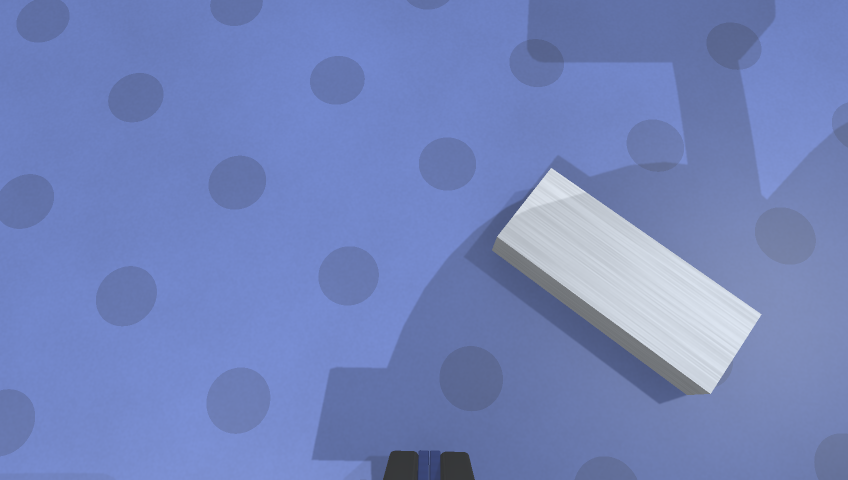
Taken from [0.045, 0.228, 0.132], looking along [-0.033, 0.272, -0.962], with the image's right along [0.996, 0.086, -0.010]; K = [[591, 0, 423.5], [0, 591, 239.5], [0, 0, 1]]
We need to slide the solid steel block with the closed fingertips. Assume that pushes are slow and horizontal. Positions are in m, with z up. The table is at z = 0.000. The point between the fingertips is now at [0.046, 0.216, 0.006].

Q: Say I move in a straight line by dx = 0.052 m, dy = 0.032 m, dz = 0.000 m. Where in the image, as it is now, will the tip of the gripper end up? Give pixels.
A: [687, 332]

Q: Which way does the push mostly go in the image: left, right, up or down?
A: right

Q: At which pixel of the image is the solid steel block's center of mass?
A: [618, 280]

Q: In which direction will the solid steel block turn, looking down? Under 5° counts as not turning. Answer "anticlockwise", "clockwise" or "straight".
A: anticlockwise

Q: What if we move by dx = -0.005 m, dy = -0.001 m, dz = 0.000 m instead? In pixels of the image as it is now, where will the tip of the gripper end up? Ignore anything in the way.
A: [402, 469]
